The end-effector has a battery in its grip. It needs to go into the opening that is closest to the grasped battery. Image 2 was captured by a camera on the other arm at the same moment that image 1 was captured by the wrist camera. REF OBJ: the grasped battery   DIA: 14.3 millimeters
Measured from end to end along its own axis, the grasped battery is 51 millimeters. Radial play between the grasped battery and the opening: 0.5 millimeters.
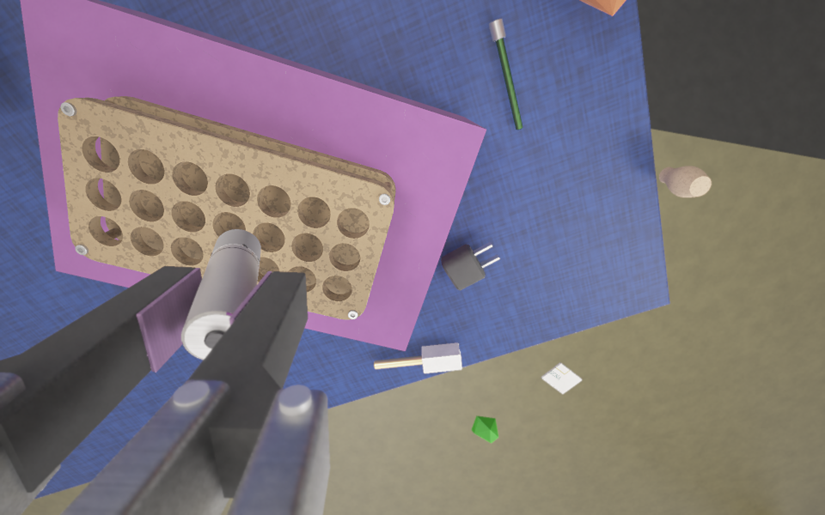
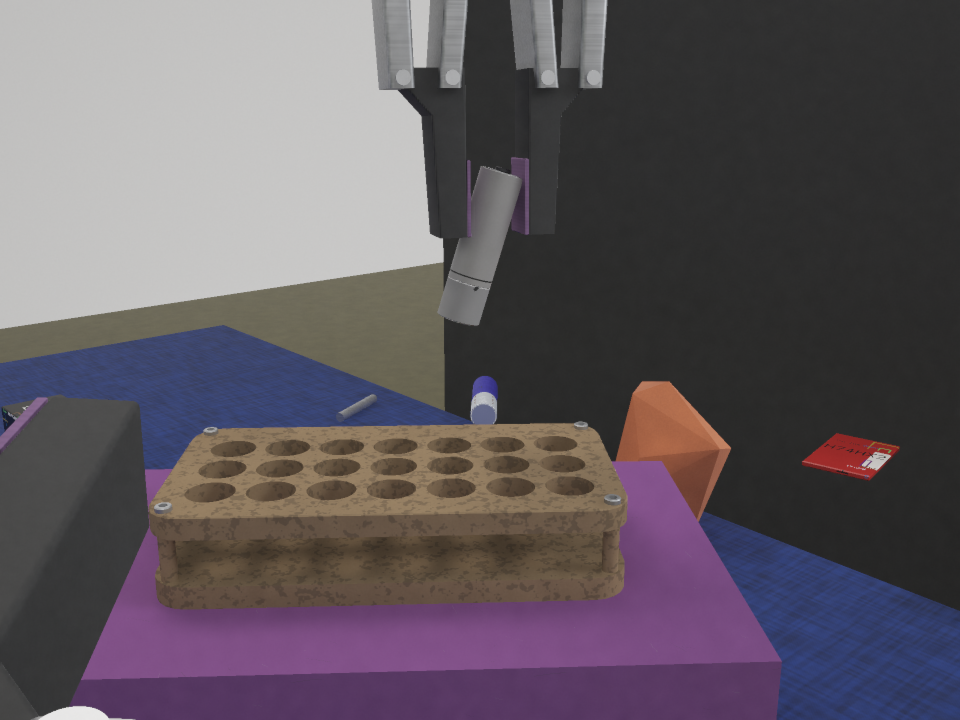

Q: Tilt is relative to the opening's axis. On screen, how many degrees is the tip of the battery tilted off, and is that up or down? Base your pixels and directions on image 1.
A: 2°, up
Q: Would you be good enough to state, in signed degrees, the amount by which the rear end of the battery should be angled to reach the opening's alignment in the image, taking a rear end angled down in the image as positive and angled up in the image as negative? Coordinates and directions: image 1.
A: -2°
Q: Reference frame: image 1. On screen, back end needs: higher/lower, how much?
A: Higher, 2°
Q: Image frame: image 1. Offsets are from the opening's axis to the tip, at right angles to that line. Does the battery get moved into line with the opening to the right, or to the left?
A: left
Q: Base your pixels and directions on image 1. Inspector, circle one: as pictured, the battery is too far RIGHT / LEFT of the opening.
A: Right
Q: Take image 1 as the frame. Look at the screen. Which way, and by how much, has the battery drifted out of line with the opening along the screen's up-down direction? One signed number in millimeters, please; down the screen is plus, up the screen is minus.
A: +3.0 mm
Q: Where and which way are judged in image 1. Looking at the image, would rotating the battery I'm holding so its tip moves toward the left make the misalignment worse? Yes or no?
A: Yes
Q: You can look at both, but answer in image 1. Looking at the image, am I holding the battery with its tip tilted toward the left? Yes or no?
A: Yes
